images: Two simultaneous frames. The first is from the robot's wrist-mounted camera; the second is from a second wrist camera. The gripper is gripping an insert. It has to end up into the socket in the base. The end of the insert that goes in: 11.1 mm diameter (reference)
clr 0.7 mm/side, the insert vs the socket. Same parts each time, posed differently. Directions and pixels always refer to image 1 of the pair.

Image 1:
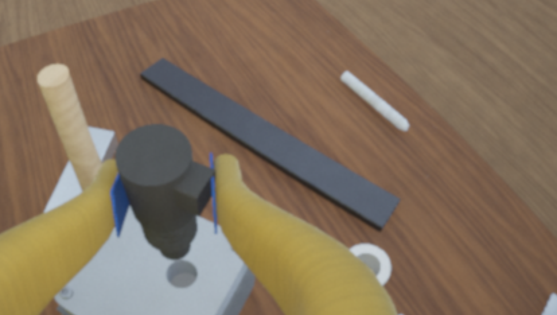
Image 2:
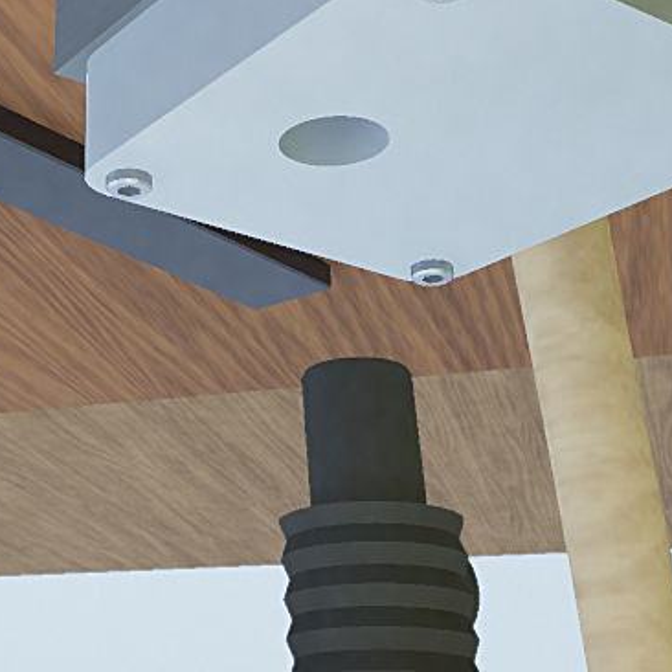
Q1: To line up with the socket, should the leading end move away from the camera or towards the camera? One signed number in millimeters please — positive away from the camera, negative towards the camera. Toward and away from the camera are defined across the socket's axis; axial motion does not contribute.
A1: 0.0
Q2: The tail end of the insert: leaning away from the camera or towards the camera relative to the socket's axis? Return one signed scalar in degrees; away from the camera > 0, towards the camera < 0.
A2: 0.0

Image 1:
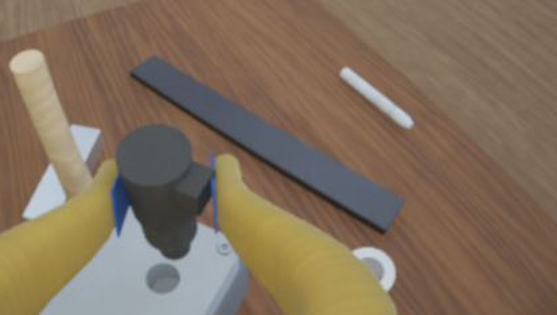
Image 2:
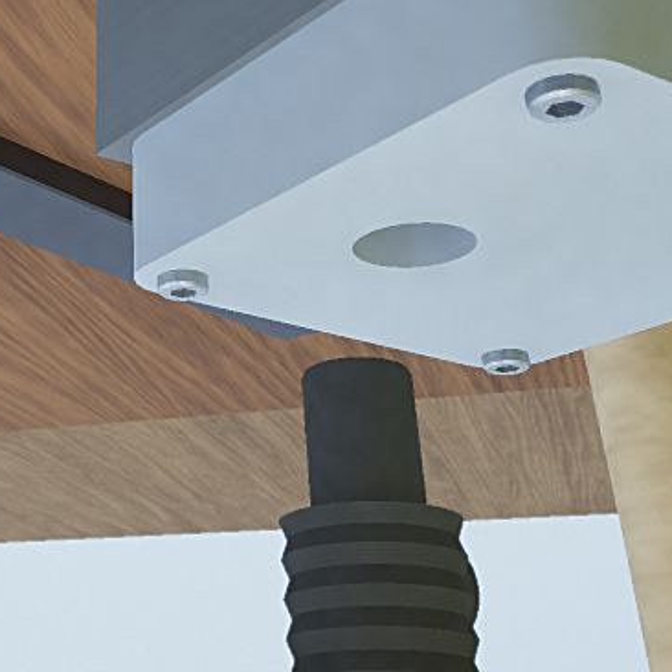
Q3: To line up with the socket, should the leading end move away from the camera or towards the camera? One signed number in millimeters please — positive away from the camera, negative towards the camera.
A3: -5.7
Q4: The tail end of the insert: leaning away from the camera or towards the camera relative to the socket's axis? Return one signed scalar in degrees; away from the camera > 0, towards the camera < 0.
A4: -1.5

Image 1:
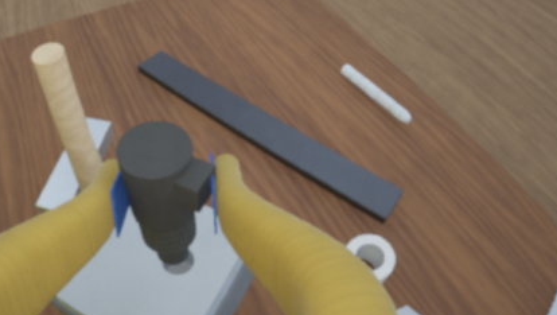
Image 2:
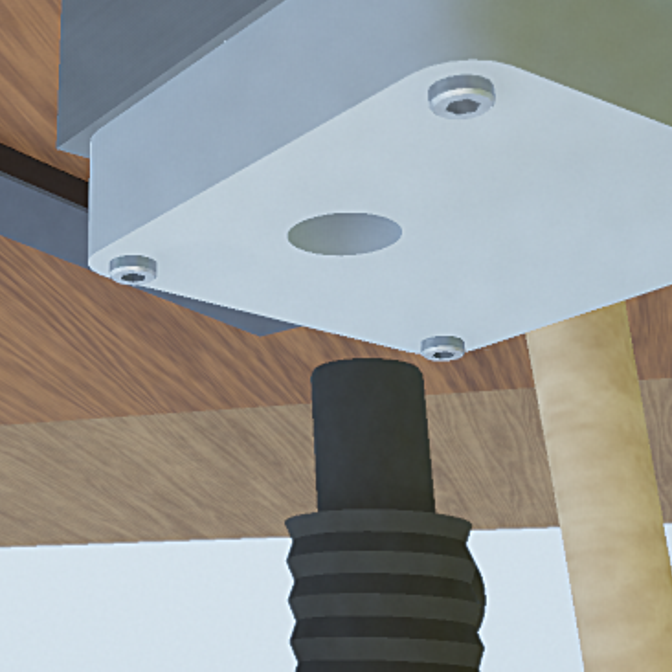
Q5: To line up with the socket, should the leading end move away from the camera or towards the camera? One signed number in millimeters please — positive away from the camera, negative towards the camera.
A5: 4.1
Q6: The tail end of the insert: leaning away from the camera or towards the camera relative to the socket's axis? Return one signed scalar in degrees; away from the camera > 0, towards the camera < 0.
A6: 2.4
